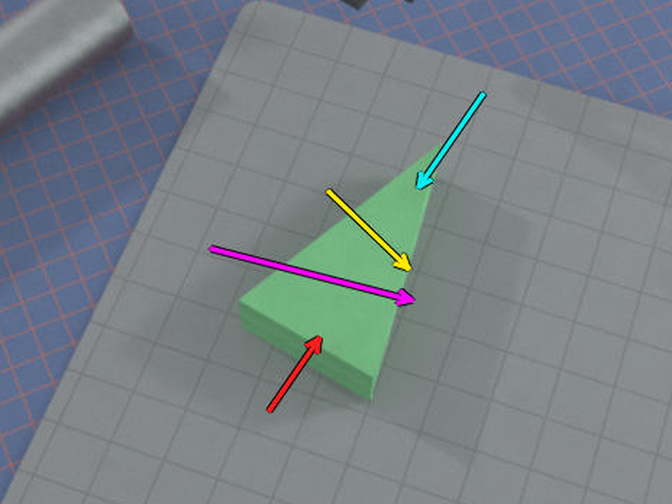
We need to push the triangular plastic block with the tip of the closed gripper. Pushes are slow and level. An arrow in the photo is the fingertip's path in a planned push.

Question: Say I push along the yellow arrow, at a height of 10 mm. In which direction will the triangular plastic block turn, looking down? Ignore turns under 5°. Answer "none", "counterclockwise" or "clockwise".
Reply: clockwise
